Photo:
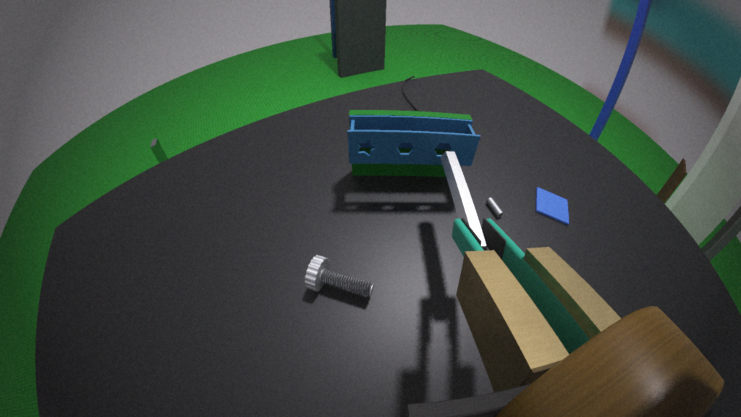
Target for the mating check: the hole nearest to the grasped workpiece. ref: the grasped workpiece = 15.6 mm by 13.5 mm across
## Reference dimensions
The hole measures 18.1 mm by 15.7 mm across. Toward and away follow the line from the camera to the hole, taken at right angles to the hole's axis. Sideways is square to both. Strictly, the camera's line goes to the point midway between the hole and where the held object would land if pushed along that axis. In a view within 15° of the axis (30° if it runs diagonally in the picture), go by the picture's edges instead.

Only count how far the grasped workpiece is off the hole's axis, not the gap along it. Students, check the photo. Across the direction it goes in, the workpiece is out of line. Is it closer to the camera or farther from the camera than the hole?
Closer
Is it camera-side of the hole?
Yes.
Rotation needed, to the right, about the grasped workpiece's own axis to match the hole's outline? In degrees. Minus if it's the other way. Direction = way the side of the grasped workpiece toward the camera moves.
0
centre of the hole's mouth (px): [443, 150]
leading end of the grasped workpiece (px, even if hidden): [448, 156]
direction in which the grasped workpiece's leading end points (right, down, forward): [-0.03, -0.78, 0.63]
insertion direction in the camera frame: [0.00, -0.76, 0.65]
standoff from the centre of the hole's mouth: 16.7 mm
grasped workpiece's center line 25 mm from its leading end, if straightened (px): [454, 176]
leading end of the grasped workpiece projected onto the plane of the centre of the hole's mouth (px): [444, 145]
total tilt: 2°
